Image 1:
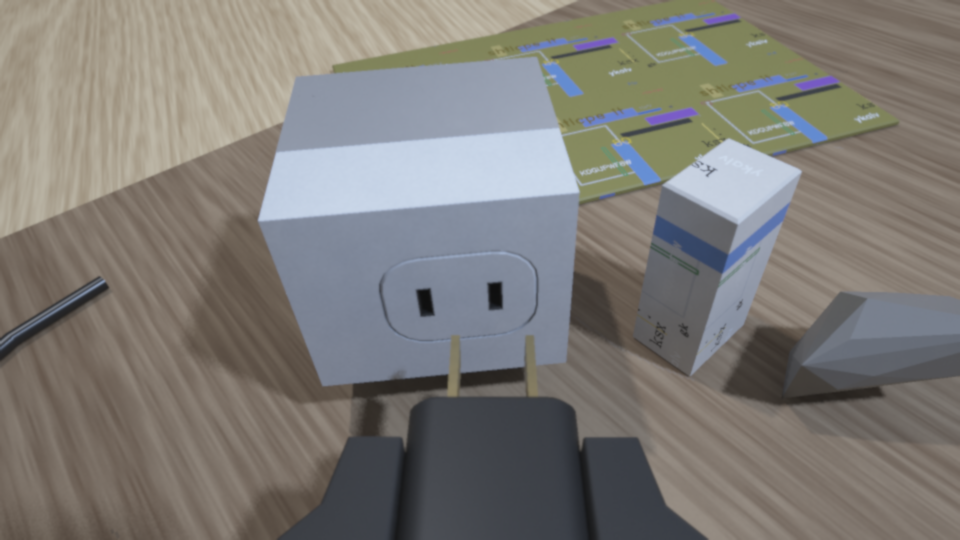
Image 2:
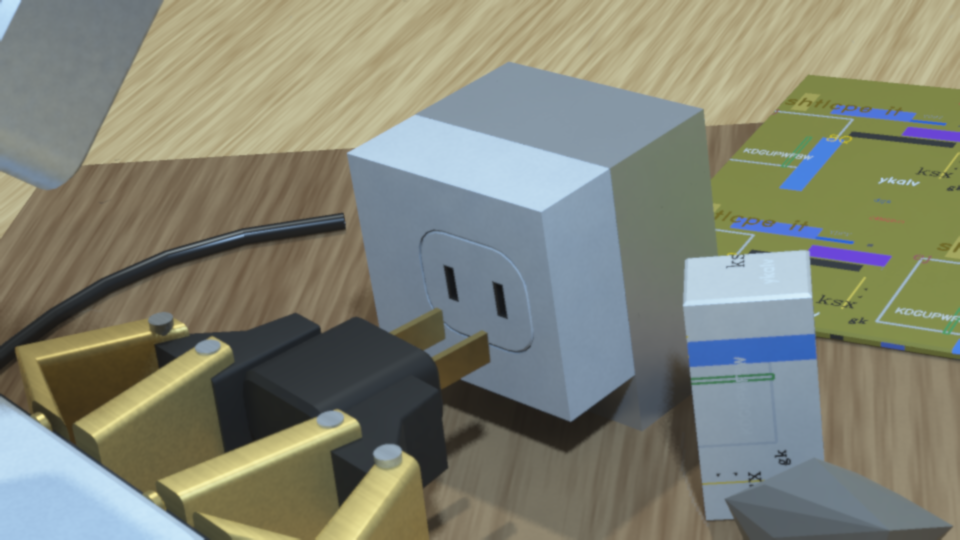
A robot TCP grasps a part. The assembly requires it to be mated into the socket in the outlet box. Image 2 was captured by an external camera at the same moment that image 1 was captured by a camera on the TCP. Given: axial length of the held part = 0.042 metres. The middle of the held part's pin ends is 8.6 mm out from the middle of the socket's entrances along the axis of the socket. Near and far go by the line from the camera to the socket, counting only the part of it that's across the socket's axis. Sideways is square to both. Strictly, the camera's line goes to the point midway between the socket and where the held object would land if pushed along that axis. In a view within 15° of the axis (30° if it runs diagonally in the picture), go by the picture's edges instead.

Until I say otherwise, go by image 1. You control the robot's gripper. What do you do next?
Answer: Tilt the part's rear end 5° to the right, pivoting on its tip. Turn it 2° anticlockwise, as seen from its rear end. Shift the part 4.9 mm to the left and 3.2 mm toward the viewer. Then push it straight in.
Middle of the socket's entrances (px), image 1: [460, 299]
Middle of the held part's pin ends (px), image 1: [492, 345]
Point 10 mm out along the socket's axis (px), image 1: [463, 342]
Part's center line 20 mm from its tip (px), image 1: [492, 447]
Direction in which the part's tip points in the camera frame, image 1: [0.01, -0.68, 0.73]
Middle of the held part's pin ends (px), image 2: [465, 333]
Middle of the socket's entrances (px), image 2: [475, 291]
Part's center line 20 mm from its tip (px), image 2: [381, 378]
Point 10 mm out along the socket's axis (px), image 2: [438, 315]
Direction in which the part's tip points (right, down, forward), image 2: [0.75, -0.39, 0.54]
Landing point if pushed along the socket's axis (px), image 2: [496, 312]
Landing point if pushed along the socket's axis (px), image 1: [488, 308]
